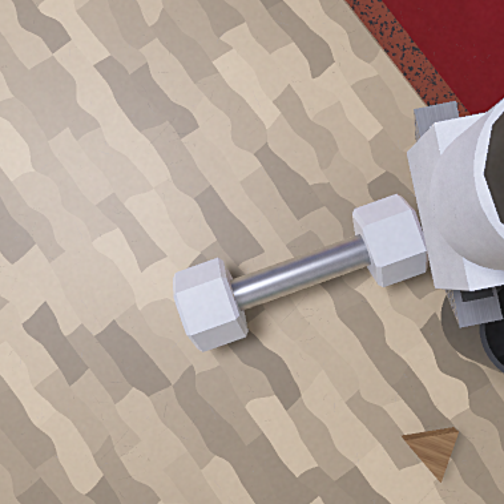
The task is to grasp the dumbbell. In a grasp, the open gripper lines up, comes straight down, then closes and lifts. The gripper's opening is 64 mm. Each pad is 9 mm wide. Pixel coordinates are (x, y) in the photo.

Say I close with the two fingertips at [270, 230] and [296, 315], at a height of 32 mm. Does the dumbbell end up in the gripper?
No.
